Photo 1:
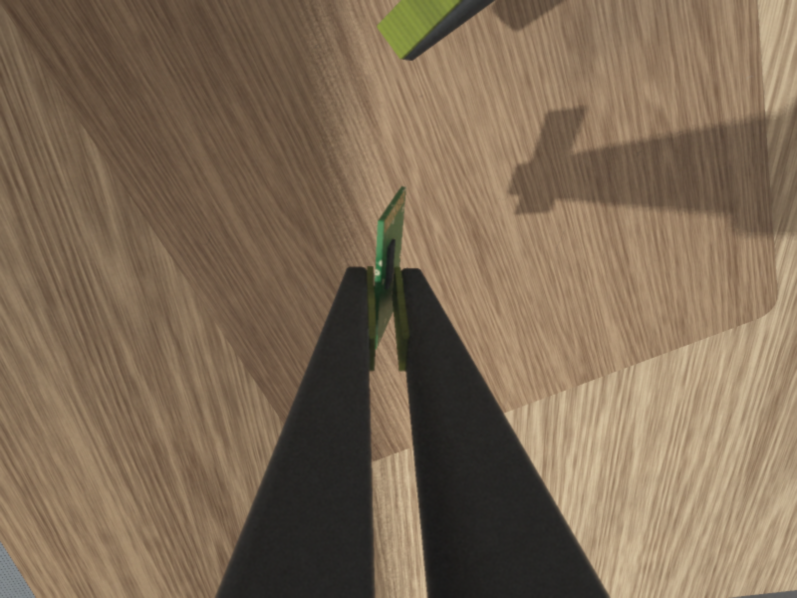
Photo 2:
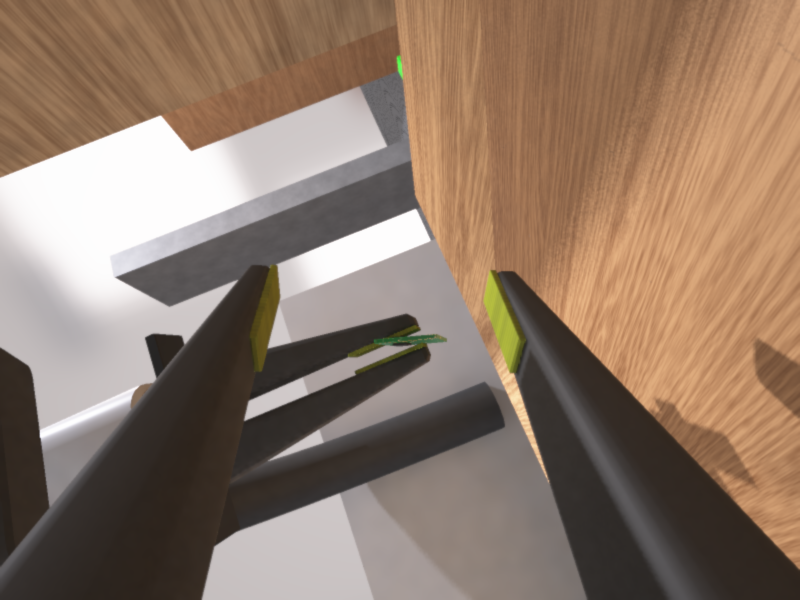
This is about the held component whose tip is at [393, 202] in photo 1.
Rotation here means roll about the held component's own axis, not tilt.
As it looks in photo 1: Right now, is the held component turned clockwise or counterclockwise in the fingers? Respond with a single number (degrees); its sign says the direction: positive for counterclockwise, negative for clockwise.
-17
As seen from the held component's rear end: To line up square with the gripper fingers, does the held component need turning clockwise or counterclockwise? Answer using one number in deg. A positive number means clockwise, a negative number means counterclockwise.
17
